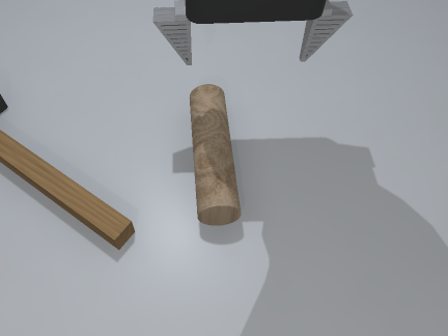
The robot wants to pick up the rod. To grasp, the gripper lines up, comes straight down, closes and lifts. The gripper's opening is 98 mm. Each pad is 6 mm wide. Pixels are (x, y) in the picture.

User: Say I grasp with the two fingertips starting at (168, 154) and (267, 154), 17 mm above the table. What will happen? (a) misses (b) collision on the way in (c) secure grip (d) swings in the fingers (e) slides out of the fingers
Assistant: c
